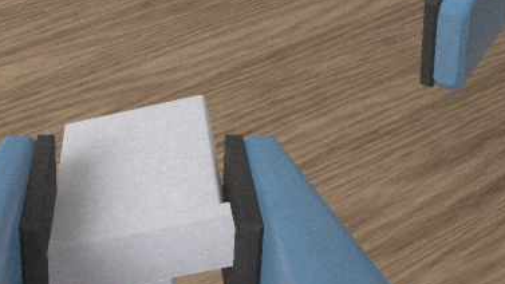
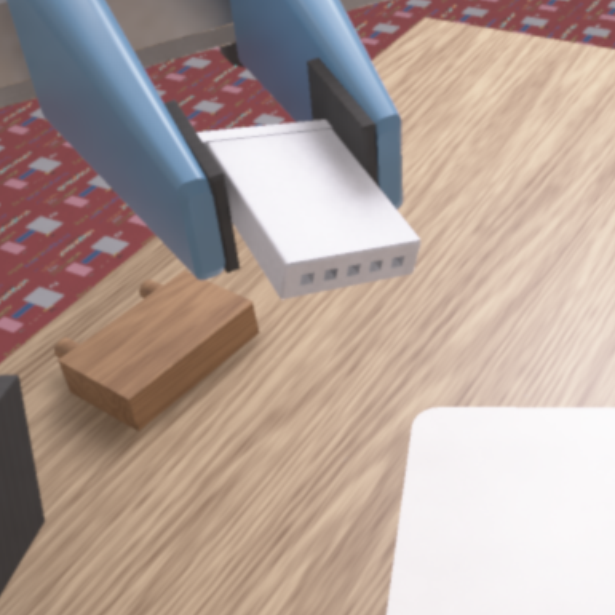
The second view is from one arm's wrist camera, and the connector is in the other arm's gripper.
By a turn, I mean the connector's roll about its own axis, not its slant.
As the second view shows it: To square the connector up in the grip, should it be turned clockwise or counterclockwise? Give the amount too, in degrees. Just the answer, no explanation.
Counterclockwise, 14°
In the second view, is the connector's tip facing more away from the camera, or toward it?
Toward
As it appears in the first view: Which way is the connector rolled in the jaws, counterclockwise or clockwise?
Counterclockwise
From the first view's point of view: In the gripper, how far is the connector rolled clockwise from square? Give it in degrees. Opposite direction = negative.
-14
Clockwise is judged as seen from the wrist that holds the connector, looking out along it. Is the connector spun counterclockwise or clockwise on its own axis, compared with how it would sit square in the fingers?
Counterclockwise
